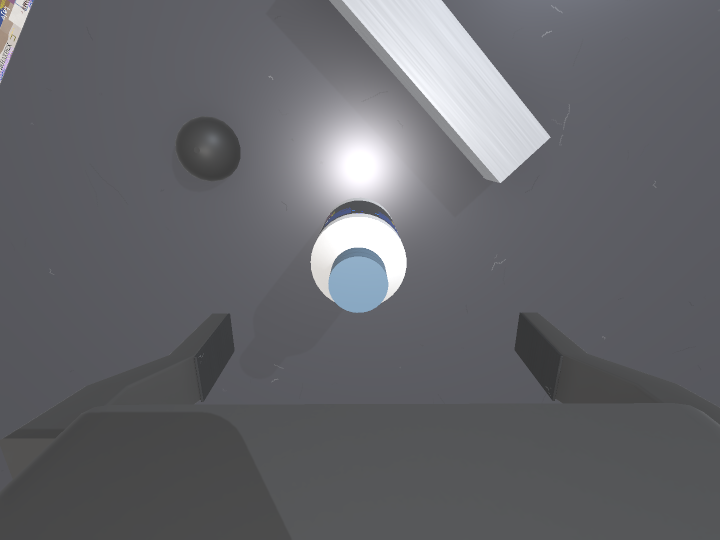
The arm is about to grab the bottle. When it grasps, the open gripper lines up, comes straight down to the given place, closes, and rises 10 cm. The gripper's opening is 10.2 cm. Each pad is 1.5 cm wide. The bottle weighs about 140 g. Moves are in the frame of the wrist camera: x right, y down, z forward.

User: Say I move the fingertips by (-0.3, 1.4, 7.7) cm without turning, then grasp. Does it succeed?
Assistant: No

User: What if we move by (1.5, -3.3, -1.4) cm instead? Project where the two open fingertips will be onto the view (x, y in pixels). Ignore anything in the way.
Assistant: (263, 237) and (581, 236)

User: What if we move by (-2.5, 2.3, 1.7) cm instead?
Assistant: (185, 381) and (438, 381)

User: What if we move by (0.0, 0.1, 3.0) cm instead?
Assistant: (255, 323) and (488, 322)

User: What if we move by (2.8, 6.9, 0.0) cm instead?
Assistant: (311, 525) and (595, 524)
